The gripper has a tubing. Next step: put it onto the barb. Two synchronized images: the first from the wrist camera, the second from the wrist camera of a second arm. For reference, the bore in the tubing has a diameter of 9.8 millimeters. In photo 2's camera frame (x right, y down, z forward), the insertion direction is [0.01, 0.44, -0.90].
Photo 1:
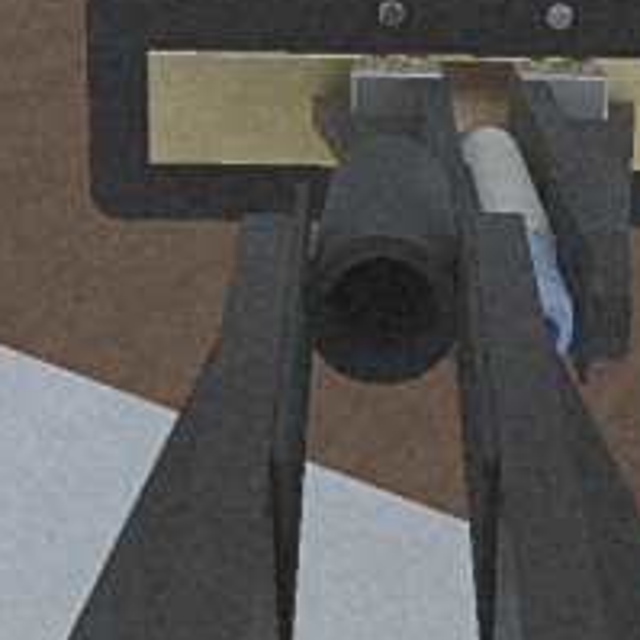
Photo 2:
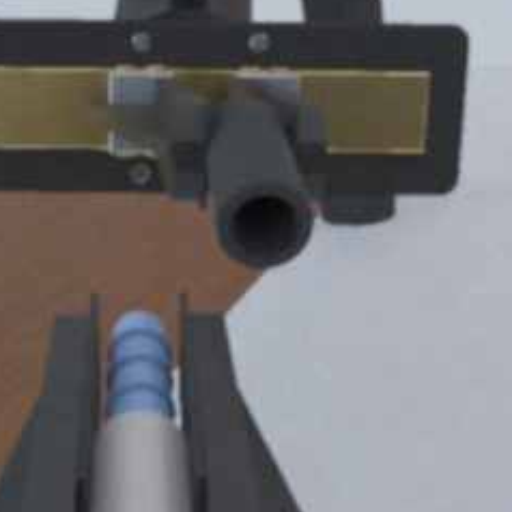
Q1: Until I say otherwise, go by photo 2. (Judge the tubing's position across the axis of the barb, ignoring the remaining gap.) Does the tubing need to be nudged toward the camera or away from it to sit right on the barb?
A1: Away from it
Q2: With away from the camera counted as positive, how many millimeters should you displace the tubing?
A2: 14 mm
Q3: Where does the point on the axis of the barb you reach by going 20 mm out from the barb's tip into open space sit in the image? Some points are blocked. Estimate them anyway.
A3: [138, 273]
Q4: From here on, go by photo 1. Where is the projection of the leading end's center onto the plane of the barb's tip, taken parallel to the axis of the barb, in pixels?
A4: [389, 192]
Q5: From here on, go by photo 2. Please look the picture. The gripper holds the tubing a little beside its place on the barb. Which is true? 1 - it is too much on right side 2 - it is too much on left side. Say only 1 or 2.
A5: 1
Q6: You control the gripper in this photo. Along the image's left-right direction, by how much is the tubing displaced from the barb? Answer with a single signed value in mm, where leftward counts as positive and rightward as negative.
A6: -20 mm
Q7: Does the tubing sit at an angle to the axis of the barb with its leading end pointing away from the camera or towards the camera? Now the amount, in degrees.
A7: 0 degrees
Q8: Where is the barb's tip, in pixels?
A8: [139, 333]
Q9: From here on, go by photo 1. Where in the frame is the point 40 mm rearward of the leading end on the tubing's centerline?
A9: [382, 308]
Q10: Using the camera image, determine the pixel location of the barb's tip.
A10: [540, 333]
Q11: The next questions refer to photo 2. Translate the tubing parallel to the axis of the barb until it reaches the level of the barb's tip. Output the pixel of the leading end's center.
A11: [265, 229]
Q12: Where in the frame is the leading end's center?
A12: [265, 226]
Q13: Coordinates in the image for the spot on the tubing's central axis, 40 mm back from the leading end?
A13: [243, 135]
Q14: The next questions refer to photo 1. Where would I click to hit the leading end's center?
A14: [389, 194]
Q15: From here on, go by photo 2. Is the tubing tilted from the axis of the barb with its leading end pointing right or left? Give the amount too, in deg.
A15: Left, 1 degree
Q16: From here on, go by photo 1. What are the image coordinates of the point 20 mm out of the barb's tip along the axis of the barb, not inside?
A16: [560, 398]
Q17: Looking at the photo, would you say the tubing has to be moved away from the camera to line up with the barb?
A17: Yes
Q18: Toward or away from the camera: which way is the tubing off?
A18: Toward the camera
